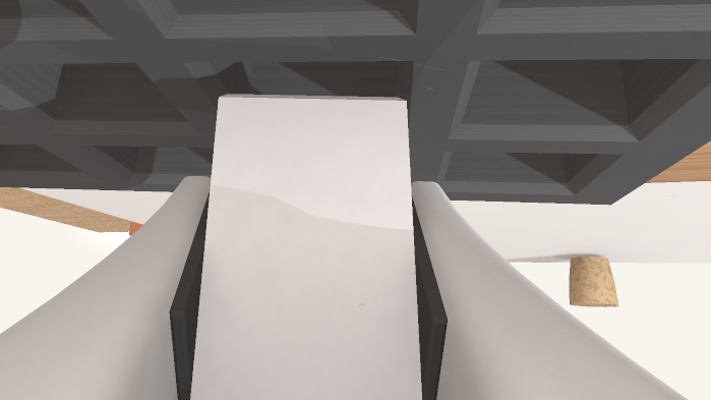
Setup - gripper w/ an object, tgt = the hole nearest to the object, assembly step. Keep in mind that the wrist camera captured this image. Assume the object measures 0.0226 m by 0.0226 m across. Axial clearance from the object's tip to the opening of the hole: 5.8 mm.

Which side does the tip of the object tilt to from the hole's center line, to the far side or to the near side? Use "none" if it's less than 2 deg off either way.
Far side
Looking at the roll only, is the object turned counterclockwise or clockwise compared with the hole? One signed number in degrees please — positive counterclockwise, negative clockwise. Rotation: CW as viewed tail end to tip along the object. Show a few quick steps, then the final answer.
Across its tip, its midline runs from (236, 128) to (387, 131)
Matched to the hole, that would run from (238, 132) to (387, 127)
So it's rolled about 7° clockwise
Final answer: -7
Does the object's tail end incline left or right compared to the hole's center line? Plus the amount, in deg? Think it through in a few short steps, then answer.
Tip at (311, 129)
30 mm back along its center line: (306, 364)
If it were straight, that would be at (297, 363)
The difference has a component of 8.8 px right
At about 8.4 px/mm, that's 8.8 / 8.4 = 1.0 mm
Its tail end leans asin(1.0 / 30) = 2° that way, so its tip points left
Final answer: 2 deg right
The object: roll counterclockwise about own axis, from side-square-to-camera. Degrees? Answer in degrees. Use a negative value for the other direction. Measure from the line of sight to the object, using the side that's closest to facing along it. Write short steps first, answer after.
Across its tip, its midline runs from (236, 128) to (387, 131)
Square to the camera, that would run from (236, 128) to (387, 131)
So it's rolled about 0°
Final answer: 0
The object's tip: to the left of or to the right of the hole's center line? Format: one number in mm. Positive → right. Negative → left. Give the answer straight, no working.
0.5
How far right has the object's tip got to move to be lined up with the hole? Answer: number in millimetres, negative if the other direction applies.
-0.5
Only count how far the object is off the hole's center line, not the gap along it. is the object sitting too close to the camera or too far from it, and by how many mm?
too close to the camera, 5.5 mm
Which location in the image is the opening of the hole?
(309, 105)
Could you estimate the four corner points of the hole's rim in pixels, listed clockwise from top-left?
(202, 69), (397, 68), (396, 134), (246, 133)
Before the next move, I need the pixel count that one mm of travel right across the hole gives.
6.7
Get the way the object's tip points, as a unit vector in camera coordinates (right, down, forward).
[0.03, -0.91, 0.41]
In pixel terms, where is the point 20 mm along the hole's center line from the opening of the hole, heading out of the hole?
(301, 239)
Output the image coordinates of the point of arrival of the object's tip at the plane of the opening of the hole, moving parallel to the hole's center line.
(313, 91)
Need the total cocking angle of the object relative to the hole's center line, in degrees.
5
